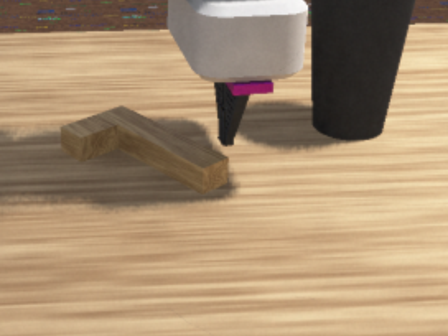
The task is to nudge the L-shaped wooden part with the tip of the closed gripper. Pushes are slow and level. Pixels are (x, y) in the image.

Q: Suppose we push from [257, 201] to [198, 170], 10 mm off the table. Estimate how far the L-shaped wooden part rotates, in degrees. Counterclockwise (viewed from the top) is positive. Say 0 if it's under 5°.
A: 0
